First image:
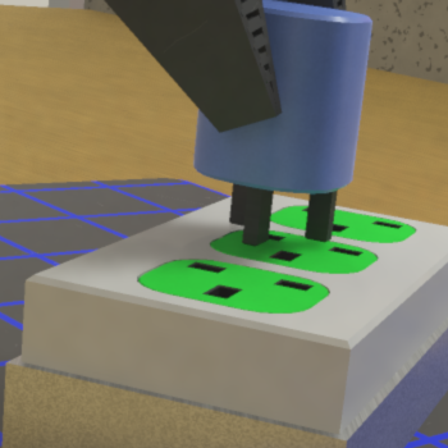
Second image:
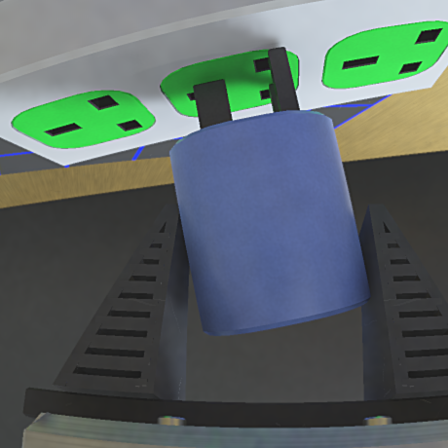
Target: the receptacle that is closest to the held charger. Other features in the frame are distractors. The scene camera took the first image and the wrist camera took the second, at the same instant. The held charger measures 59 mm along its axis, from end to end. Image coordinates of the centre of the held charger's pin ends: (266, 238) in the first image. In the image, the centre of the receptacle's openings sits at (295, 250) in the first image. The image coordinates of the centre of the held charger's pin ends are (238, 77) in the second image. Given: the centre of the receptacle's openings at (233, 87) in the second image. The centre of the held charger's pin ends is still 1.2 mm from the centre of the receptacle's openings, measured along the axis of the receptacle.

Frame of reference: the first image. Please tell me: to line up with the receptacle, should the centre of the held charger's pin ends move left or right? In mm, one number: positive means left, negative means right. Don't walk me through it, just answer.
-7.8
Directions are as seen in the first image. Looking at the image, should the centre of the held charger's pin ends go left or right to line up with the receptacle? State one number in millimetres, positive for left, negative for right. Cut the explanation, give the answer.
-7.8
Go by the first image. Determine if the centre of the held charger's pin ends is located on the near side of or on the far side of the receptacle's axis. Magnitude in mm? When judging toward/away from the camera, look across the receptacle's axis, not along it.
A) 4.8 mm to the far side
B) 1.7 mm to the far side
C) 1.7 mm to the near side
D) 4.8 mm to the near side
A
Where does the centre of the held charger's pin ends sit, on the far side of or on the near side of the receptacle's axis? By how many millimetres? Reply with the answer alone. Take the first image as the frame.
Far side, 4.8 mm
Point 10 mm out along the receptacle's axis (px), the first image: (299, 212)
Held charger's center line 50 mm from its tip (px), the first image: (287, 44)
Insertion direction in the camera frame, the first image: [-0.13, 0.95, 0.30]
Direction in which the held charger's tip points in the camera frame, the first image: [-0.13, 0.95, 0.30]
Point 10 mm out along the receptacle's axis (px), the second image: (240, 122)
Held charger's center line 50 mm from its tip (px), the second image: (279, 277)
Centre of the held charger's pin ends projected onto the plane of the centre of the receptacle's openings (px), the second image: (237, 73)
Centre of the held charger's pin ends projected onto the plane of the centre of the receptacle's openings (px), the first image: (265, 242)
